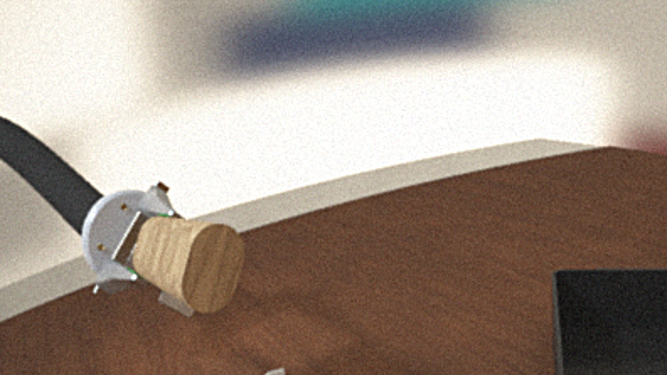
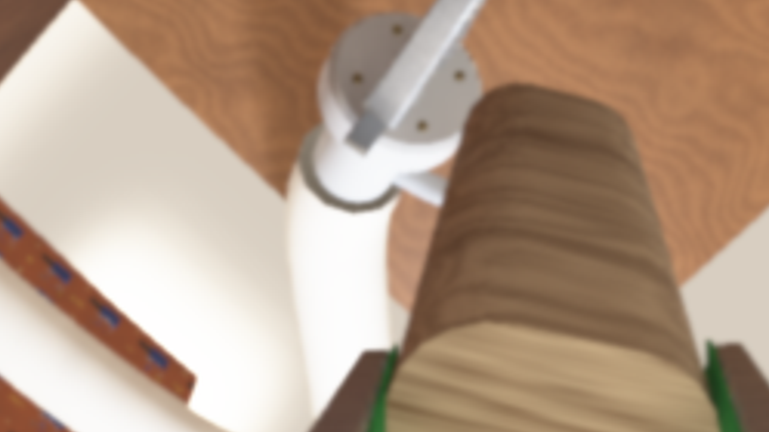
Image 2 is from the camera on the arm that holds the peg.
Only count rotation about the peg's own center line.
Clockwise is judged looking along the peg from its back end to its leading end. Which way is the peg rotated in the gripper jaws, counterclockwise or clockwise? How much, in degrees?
clockwise, 15°

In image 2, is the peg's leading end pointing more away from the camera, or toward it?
away

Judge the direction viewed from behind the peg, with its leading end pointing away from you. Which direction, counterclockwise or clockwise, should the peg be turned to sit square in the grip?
counterclockwise
